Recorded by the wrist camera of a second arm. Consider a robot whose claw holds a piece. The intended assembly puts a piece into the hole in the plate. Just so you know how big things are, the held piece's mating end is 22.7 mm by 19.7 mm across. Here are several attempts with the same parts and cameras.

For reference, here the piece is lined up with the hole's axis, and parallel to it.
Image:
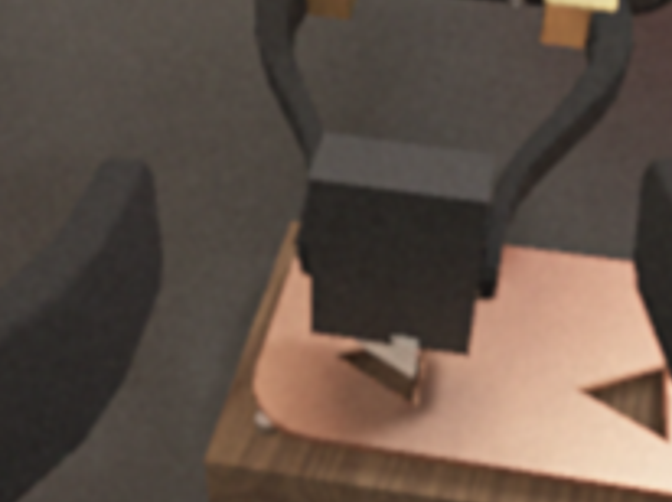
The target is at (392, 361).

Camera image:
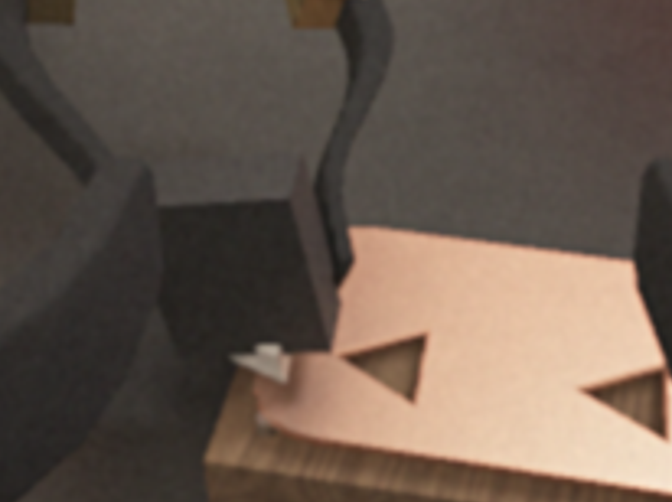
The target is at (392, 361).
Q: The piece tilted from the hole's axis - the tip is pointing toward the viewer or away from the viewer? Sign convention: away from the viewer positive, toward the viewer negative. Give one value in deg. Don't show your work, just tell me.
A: -1
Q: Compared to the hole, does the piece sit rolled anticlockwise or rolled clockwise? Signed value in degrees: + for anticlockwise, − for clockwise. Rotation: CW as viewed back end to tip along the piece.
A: 3
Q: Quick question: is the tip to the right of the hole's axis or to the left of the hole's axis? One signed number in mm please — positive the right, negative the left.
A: -30
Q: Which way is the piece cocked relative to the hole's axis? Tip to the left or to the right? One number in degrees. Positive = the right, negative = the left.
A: 11
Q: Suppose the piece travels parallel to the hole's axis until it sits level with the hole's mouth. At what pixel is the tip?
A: (268, 357)
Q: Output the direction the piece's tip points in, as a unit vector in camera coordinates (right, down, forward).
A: [0.15, 0.74, 0.65]

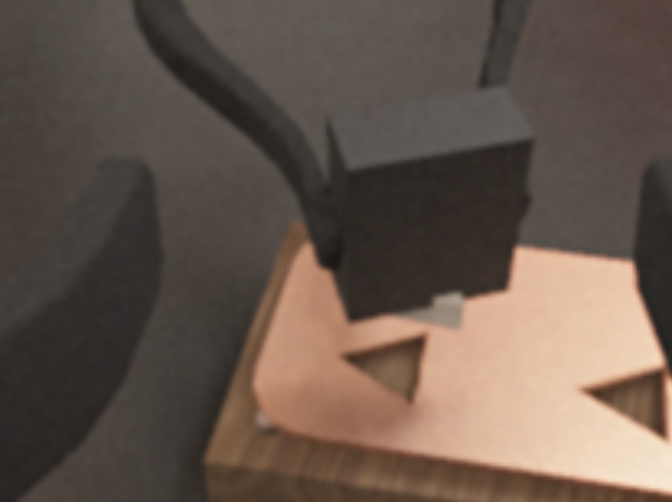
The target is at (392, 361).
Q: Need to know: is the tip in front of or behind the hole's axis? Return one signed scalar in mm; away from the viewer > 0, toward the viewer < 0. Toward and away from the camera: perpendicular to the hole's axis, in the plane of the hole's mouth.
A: -3
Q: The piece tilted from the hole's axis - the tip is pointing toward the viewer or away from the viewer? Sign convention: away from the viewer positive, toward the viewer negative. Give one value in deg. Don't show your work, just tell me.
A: 6
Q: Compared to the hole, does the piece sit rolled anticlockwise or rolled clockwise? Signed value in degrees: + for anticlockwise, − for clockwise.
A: 26
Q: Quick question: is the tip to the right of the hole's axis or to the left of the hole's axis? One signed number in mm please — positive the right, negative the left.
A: 5
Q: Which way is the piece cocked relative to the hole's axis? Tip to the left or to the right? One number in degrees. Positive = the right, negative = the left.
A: 0
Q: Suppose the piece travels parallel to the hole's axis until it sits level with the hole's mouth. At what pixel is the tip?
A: (412, 370)
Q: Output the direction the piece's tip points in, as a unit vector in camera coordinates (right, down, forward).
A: [-0.03, 0.67, 0.74]

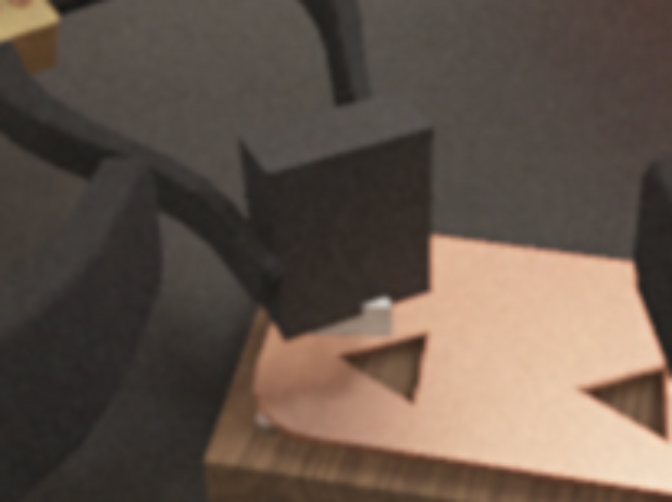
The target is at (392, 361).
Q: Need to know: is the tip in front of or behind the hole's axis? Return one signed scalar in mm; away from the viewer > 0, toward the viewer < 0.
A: 2
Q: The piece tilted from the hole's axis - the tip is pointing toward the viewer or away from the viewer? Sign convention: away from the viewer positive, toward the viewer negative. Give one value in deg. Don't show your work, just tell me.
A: -3
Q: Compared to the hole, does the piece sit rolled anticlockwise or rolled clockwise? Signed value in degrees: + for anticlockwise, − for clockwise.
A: 36
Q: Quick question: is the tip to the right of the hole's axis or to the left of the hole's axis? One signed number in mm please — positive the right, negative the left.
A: -11
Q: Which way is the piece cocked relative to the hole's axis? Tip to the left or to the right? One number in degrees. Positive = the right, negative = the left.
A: 3
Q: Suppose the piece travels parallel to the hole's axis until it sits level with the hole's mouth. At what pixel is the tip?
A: (345, 354)
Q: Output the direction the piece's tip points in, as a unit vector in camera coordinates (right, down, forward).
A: [0.01, 0.78, 0.63]

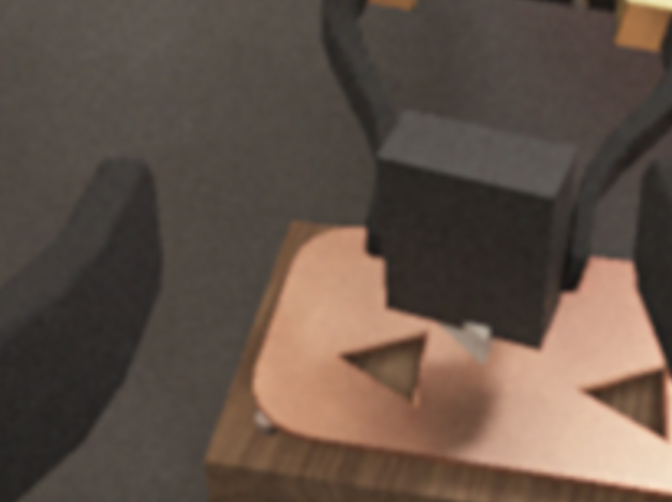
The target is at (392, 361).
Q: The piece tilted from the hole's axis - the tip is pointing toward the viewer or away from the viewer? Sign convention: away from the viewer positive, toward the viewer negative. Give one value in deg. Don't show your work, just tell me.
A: 3
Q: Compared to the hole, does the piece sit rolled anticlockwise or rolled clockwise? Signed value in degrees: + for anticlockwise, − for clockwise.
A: -13
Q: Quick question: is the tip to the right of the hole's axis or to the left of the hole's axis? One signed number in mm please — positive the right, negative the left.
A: 18
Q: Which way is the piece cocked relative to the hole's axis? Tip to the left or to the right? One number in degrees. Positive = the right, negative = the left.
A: 4
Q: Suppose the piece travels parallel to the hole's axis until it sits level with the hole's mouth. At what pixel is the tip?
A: (467, 368)
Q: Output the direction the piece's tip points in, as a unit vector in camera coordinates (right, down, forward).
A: [0.03, 0.71, 0.71]

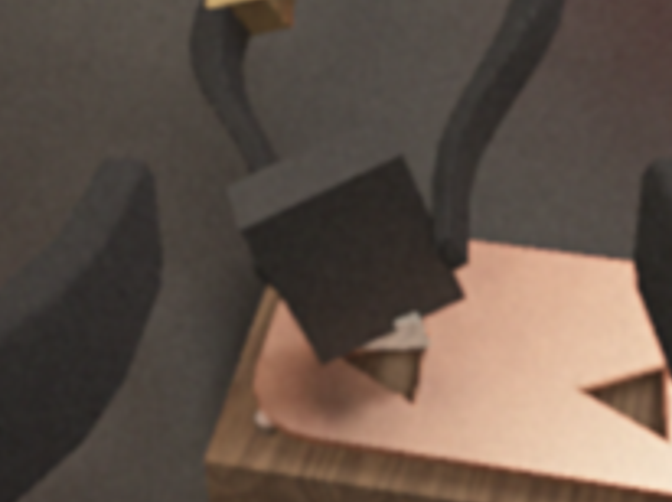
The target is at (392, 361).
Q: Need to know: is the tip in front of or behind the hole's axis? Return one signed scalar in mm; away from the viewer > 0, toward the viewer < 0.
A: 3
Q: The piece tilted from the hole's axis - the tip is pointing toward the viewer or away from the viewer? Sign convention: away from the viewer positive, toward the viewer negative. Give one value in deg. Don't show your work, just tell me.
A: 3
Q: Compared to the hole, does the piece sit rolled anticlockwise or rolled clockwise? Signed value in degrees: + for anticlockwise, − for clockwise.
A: 25
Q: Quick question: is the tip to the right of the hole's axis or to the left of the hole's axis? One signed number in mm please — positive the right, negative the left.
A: 0
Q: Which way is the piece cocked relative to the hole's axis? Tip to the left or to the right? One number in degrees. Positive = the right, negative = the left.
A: 22
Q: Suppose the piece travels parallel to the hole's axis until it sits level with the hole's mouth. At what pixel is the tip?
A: (393, 352)
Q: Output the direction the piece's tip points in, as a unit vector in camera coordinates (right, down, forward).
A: [0.33, 0.67, 0.66]

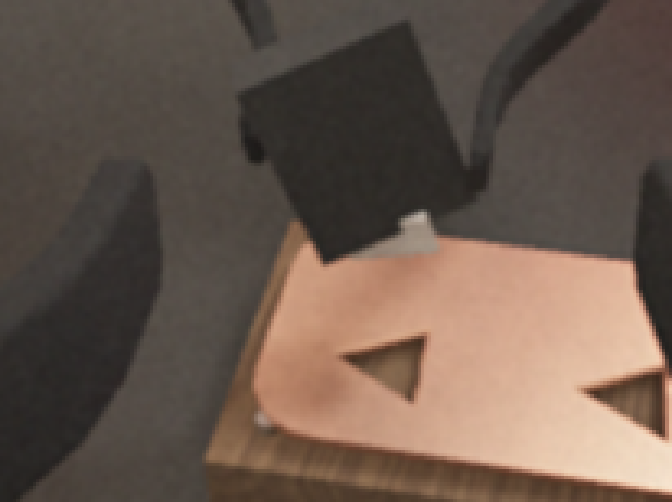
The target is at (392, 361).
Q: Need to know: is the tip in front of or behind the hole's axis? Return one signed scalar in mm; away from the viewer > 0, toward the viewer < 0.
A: 7
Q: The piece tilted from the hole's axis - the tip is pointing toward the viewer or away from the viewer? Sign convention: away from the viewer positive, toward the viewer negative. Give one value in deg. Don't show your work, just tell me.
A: -5
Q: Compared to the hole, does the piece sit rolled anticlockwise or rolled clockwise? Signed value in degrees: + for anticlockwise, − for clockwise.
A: 21
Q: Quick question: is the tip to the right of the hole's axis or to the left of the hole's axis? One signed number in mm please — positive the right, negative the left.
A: 1
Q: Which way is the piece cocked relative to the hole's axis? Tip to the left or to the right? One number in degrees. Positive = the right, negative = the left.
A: 23
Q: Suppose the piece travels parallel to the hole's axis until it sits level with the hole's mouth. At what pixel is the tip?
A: (398, 341)
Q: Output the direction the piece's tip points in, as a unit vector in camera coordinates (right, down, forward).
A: [0.35, 0.75, 0.56]

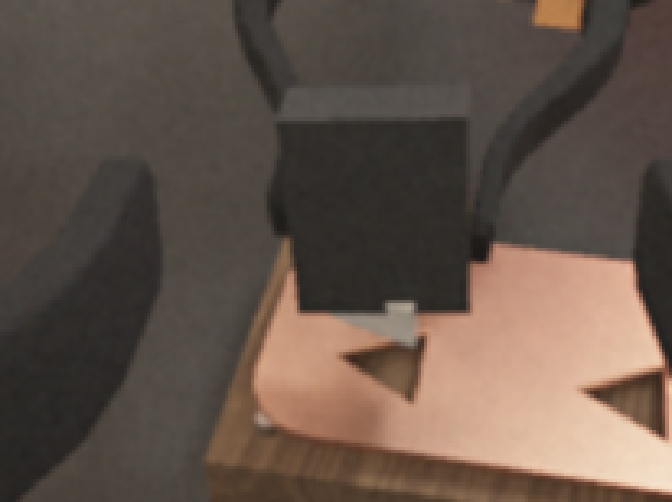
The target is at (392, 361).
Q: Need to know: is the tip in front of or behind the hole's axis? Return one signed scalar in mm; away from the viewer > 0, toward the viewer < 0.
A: -10
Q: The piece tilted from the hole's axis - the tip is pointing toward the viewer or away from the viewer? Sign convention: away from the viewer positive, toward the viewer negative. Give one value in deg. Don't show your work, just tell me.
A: -10
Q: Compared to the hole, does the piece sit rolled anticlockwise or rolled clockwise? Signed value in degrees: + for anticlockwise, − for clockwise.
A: 5
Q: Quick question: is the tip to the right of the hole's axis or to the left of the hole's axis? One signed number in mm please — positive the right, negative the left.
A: -1
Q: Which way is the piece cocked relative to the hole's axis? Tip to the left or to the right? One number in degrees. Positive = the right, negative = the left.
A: 6
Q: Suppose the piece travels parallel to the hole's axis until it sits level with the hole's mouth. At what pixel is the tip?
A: (384, 390)
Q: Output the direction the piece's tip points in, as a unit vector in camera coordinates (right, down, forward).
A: [0.05, 0.85, 0.52]
